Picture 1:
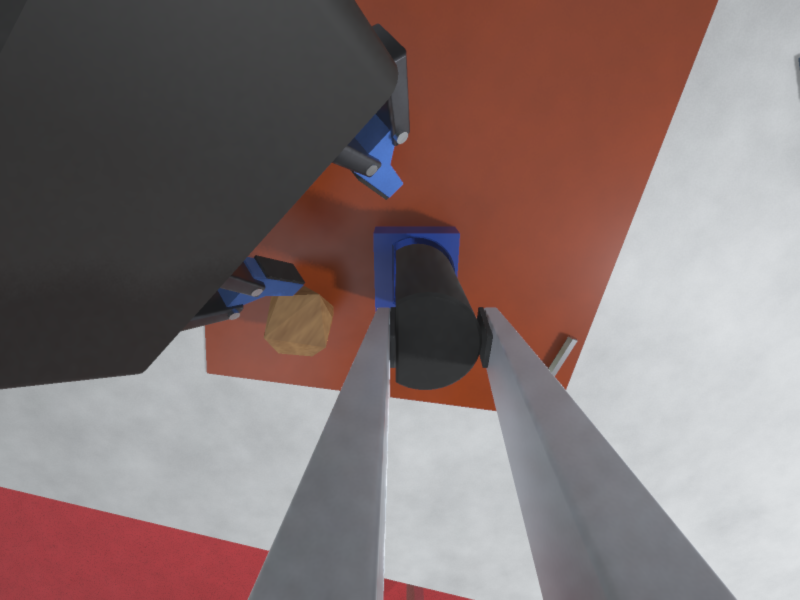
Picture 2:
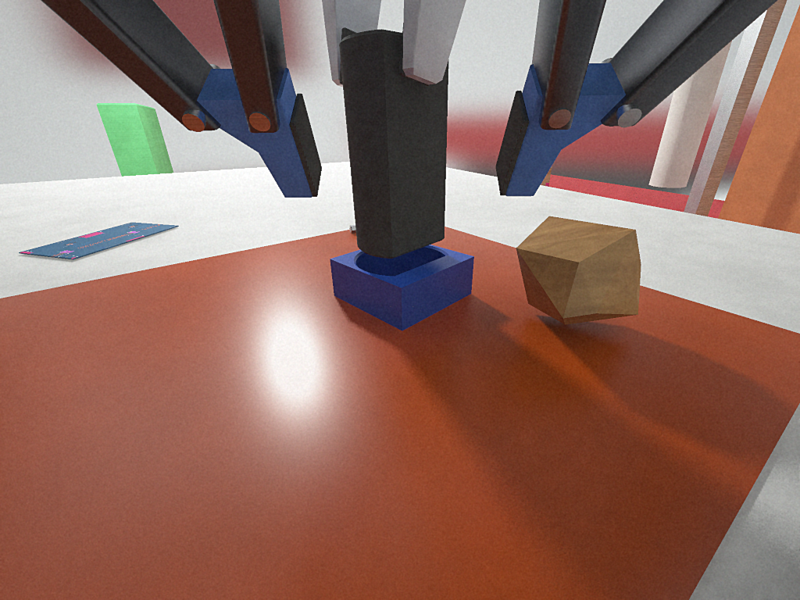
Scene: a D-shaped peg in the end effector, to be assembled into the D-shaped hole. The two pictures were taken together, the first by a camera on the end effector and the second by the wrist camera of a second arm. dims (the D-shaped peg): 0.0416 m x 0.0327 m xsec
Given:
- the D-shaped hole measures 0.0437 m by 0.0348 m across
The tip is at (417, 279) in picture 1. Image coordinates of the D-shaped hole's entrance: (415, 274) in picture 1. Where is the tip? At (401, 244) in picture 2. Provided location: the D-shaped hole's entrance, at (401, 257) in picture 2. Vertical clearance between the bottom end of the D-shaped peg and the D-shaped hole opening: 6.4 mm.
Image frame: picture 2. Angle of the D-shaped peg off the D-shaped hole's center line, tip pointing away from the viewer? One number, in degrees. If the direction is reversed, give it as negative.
0

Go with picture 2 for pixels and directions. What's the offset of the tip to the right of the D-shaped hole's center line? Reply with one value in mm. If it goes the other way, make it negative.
0.1

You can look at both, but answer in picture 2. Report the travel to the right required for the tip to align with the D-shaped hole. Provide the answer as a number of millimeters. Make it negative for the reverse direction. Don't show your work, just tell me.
-0.1

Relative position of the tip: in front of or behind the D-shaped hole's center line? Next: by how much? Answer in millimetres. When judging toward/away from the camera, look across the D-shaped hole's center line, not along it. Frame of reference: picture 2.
0.7 mm behind

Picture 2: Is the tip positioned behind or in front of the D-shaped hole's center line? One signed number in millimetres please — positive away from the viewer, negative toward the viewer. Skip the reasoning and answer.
0.7

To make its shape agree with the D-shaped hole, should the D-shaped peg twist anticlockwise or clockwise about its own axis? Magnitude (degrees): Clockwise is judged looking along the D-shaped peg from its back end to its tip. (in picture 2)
0 degrees

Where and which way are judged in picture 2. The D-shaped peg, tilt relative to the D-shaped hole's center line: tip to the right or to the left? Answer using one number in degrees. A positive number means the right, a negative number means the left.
1
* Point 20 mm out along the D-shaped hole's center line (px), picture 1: (417, 286)
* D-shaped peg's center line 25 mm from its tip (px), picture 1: (419, 294)
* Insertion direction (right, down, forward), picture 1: [0.00, -0.38, 0.93]
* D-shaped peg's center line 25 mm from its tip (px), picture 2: (399, 189)
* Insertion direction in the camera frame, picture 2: [0.02, 0.89, 0.45]
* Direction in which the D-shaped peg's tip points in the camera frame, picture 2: [0.03, 0.89, 0.45]
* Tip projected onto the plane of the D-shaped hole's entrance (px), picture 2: (401, 257)
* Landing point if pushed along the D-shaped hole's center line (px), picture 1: (416, 275)

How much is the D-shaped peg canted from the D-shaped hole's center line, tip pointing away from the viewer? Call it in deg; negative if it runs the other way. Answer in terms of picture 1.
1
